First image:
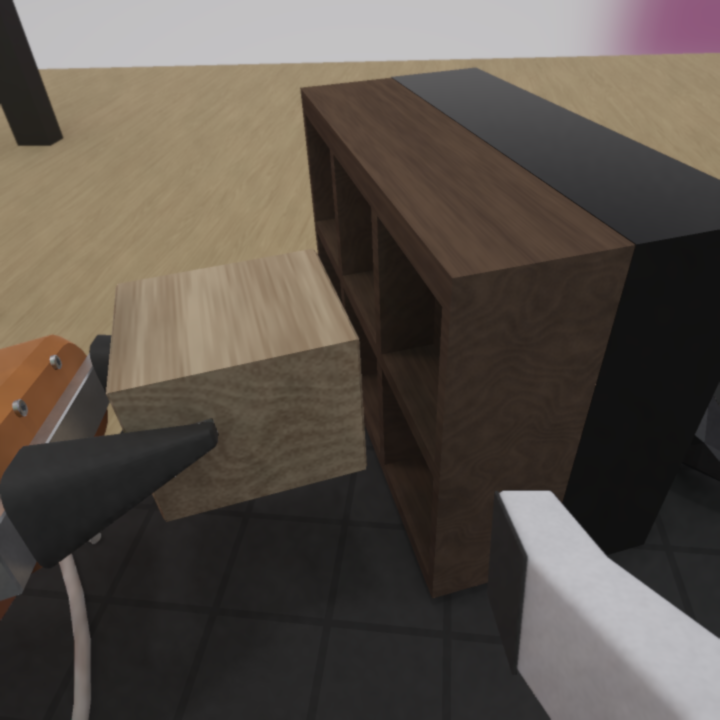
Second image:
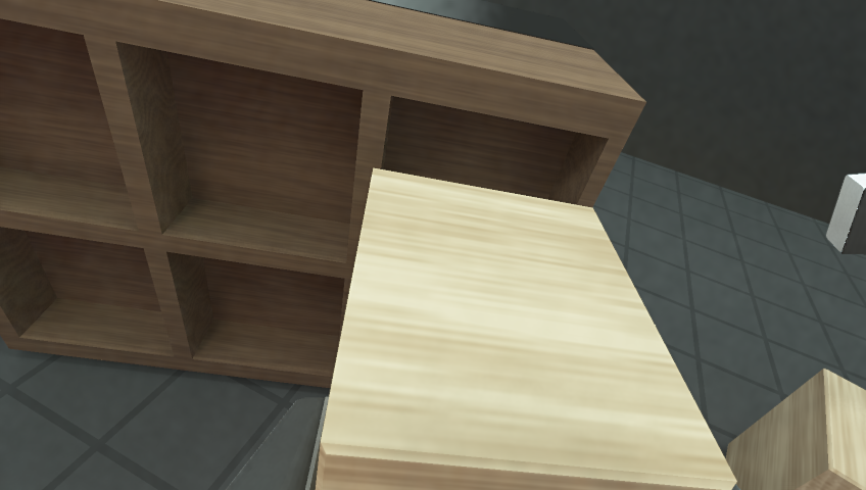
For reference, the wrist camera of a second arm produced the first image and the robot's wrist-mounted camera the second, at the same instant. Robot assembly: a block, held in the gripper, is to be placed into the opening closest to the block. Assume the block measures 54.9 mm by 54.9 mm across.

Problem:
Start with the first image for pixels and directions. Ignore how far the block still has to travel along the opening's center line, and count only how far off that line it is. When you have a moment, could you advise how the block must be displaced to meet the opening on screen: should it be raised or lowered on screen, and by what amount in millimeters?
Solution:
Raised, 3 mm
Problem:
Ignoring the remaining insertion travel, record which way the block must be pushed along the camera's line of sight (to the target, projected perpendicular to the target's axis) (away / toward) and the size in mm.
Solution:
Toward, 7 mm
